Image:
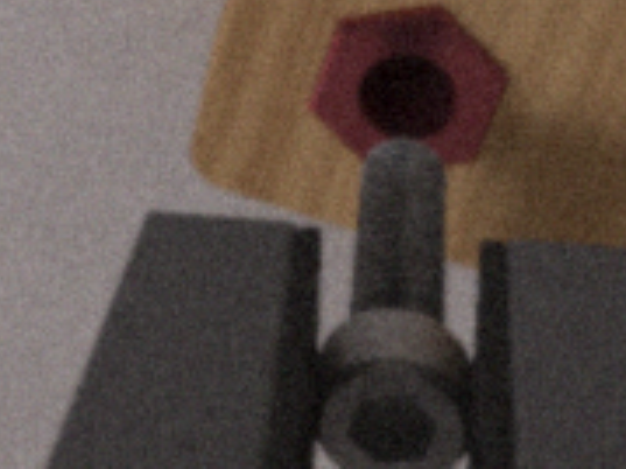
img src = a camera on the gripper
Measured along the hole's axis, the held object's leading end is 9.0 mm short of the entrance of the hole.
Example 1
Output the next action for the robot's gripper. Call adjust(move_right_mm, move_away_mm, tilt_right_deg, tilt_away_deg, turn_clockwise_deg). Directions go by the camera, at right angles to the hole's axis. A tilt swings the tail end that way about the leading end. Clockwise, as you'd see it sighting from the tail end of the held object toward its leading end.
adjust(0.0, 0.0, 0, 0, 0)
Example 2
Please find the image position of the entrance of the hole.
(407, 98)
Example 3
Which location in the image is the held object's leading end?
(404, 173)
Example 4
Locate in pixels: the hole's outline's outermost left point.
(356, 94)
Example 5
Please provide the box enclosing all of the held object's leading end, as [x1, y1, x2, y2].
[362, 137, 446, 207]
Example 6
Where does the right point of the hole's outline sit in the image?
(458, 101)
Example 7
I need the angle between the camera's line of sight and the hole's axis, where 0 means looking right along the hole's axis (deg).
34°
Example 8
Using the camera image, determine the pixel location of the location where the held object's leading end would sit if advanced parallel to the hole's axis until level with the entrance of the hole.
(407, 98)
